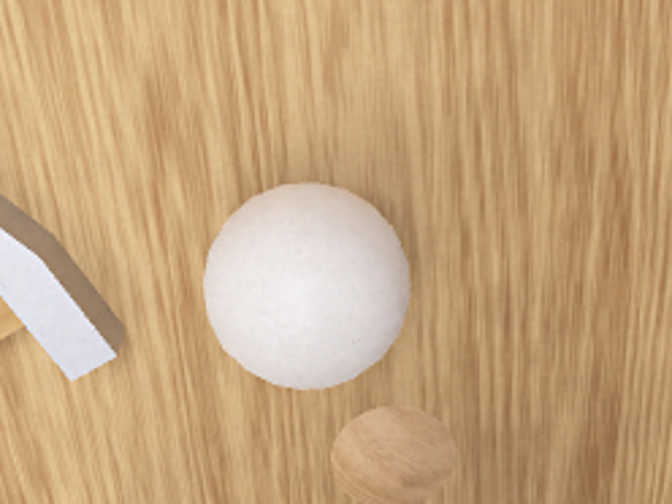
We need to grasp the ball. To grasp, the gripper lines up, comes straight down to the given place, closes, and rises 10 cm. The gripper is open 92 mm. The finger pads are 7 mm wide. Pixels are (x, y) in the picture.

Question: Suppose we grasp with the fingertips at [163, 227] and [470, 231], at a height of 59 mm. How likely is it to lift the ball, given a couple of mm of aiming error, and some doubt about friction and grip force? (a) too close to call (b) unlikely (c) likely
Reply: b
